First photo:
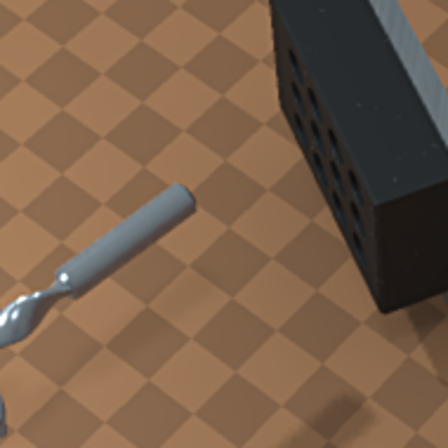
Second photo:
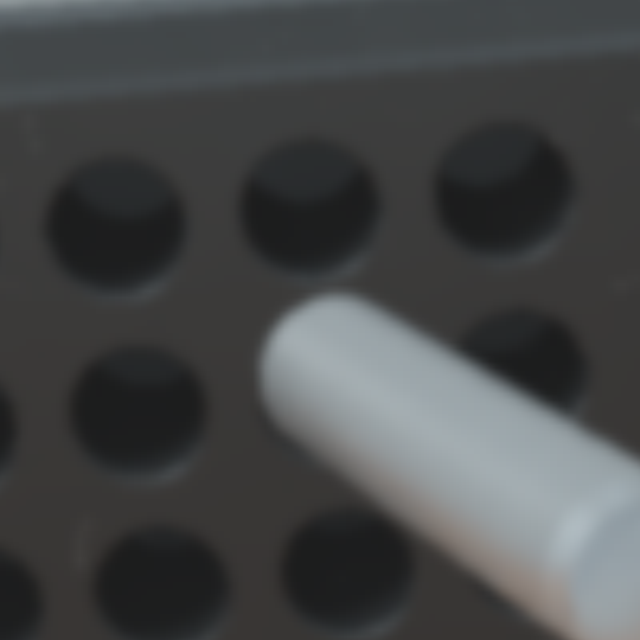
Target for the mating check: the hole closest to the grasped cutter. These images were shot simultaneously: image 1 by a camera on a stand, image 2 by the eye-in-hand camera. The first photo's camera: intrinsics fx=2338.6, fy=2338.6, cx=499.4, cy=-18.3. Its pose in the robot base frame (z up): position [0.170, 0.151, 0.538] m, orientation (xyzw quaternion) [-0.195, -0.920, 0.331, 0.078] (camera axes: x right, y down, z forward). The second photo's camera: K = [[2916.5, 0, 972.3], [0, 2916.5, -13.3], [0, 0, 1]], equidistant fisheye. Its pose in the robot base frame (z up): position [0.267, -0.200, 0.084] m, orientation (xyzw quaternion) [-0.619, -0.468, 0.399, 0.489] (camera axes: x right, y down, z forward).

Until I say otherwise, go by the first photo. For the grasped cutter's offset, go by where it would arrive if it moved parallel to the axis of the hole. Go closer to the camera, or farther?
Farther.

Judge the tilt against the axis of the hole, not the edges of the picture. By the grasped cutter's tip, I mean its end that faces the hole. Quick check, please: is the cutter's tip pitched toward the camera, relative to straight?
No

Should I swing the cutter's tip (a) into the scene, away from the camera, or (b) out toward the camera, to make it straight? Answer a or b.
b

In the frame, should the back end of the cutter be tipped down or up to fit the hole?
up
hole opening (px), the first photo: (335, 147)
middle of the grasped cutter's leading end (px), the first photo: (187, 196)
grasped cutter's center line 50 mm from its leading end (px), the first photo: (35, 308)
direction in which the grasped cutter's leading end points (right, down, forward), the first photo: [0.71, -0.53, 0.46]
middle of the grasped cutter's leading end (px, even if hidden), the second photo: (327, 368)
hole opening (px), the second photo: (310, 211)
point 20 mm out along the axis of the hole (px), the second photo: (318, 288)
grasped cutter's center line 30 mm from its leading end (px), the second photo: (541, 510)
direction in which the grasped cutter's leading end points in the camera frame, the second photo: [-0.57, -0.14, 0.81]
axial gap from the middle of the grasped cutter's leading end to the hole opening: 42 mm
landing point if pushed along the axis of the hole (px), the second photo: (309, 194)
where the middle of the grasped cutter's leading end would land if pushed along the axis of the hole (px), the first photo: (335, 144)

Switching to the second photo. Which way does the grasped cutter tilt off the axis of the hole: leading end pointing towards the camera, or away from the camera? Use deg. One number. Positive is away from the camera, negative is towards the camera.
0
